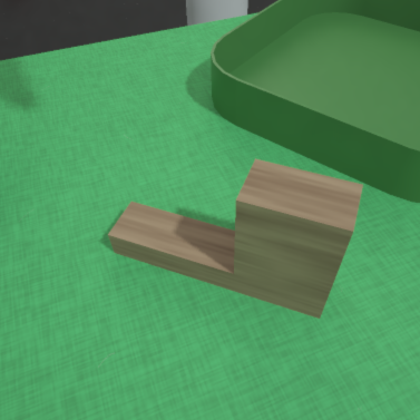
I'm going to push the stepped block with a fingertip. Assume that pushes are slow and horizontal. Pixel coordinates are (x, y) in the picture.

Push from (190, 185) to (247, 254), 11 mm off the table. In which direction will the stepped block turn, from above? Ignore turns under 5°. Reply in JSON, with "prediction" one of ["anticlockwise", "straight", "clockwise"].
{"prediction": "anticlockwise"}
